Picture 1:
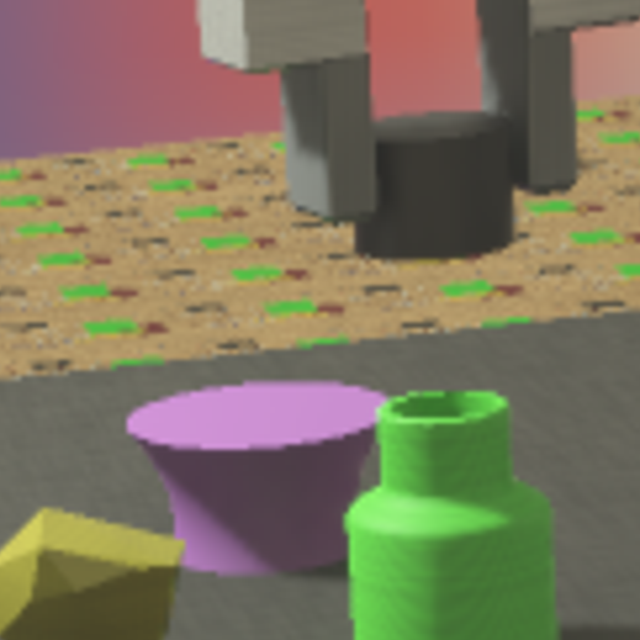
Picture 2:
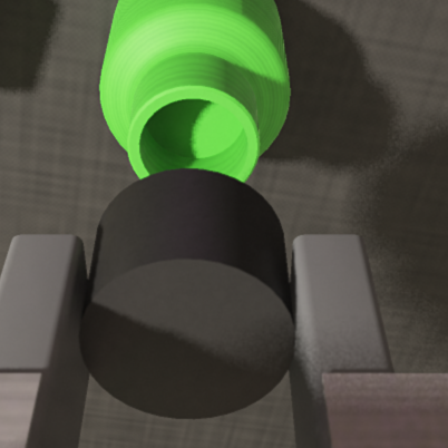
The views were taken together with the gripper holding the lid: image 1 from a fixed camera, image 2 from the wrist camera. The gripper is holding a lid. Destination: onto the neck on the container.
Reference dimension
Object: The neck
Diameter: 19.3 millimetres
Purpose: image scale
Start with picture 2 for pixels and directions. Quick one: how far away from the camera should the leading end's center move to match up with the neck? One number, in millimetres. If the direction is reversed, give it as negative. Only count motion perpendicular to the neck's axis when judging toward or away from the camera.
0

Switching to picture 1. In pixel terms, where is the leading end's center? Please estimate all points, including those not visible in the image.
[435, 245]

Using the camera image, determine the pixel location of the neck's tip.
[443, 405]

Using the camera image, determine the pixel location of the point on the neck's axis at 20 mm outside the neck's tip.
[435, 272]

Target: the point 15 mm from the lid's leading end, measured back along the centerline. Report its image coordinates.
[429, 143]

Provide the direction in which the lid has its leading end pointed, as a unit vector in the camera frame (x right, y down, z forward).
[0.08, 0.96, 0.27]

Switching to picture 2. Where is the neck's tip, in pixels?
[193, 148]

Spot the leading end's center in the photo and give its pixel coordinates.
[190, 249]

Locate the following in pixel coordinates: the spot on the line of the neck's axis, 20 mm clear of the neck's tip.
[191, 228]

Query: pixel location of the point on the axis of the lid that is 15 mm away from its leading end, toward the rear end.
[188, 329]

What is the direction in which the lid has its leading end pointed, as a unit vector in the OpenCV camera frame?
[0.00, -0.65, 0.76]

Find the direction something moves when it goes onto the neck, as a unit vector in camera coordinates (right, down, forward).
[0.00, -0.66, 0.76]

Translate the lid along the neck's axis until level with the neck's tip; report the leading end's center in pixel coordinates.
[193, 150]

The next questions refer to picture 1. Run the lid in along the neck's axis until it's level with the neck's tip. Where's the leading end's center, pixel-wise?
[443, 405]
